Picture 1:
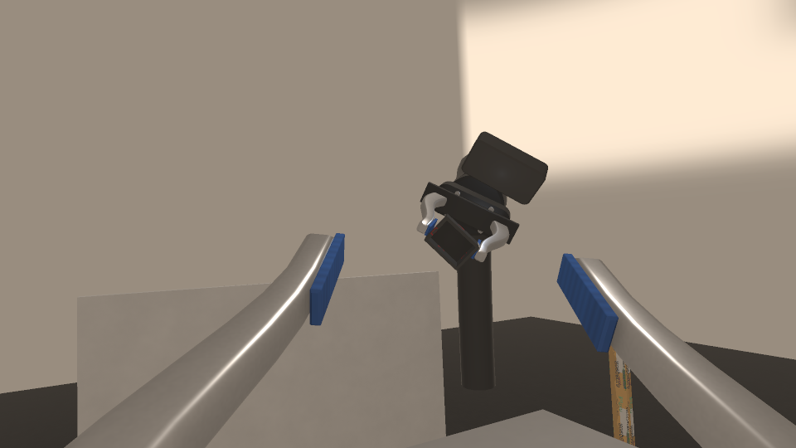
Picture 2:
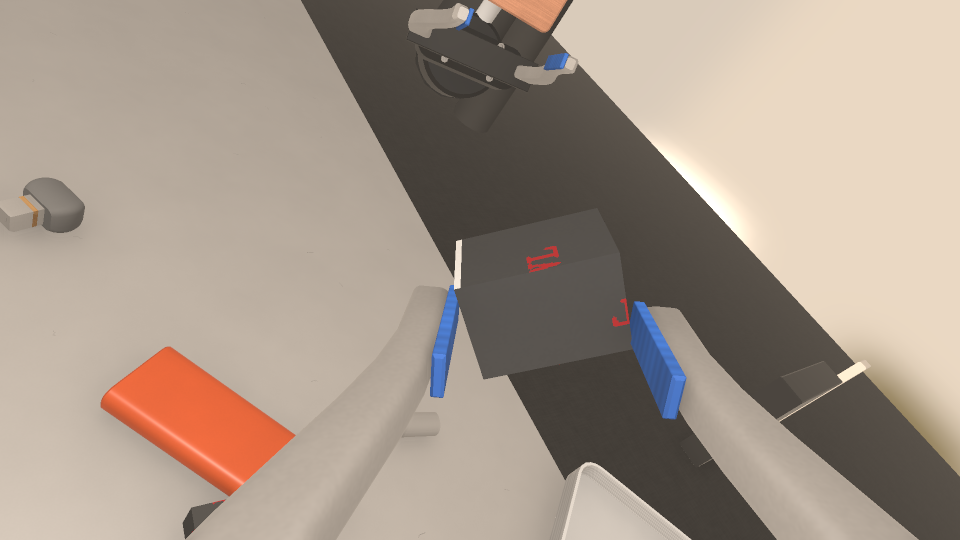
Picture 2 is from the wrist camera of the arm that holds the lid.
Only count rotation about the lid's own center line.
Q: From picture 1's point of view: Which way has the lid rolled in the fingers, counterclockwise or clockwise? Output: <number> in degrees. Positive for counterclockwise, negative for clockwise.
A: -18
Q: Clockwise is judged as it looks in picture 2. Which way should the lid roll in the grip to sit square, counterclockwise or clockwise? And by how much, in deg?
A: 18° clockwise
